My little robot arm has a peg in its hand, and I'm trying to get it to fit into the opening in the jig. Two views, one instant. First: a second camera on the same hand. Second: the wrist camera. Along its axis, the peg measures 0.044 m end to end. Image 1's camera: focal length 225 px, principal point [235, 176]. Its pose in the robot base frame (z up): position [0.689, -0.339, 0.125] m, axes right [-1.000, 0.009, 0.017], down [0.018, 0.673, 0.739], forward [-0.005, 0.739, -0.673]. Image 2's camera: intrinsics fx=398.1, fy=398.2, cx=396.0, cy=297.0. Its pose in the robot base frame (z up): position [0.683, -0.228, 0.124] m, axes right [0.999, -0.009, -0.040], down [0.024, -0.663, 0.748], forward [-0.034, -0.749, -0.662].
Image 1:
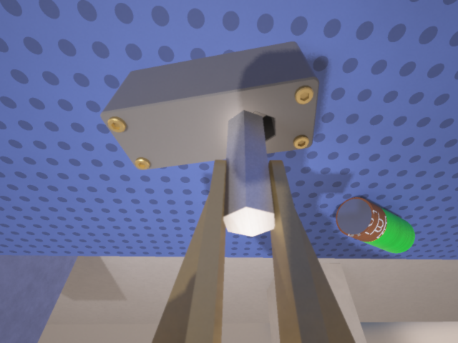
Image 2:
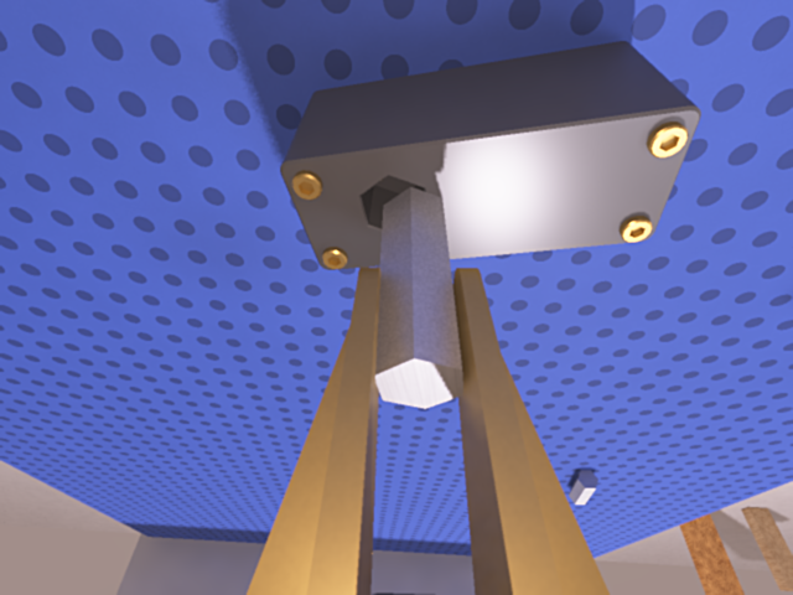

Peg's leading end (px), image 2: [414, 215]
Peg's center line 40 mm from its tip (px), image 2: [419, 362]

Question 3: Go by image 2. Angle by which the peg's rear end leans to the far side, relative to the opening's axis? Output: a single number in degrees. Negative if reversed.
-0.4

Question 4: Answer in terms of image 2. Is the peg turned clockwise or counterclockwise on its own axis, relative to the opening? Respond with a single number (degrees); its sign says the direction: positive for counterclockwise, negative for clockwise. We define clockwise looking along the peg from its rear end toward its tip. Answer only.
-0.4

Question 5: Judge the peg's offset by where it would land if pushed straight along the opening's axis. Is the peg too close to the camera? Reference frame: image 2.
No.

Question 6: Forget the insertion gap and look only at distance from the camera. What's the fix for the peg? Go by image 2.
Move it toward the camera.
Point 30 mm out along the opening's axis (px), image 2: [387, 307]
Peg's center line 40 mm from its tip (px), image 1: [249, 209]
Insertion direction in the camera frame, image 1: [-0.02, -0.74, 0.67]
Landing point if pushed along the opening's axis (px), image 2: [414, 214]
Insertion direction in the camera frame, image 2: [0.04, -0.75, 0.66]
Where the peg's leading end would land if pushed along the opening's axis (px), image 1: [246, 126]

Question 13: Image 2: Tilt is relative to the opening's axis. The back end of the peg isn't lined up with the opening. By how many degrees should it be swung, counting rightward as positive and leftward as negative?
-1.6°

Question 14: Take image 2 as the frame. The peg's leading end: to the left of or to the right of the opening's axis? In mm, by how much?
Right, 4.7 mm

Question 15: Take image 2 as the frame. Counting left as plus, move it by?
4.7 mm
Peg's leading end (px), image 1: [246, 126]
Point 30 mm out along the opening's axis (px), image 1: [265, 185]
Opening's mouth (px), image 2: [394, 208]
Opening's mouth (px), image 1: [257, 129]

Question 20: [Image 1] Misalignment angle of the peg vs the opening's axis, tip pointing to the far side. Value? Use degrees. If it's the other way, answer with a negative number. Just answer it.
-0.2
